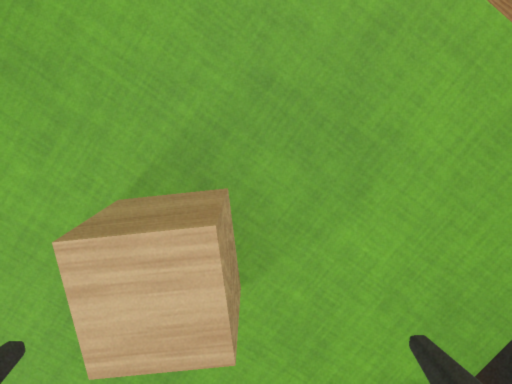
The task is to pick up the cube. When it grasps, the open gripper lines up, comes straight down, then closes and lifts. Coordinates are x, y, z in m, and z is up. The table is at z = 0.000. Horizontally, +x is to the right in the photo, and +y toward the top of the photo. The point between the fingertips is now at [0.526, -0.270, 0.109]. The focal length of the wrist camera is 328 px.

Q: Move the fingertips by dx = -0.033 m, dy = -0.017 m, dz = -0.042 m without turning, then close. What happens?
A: The fingers miss it, and close on air.

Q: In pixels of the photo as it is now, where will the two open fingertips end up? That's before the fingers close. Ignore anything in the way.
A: [21, 311] and [275, 307]

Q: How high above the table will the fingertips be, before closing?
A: 0.066 m
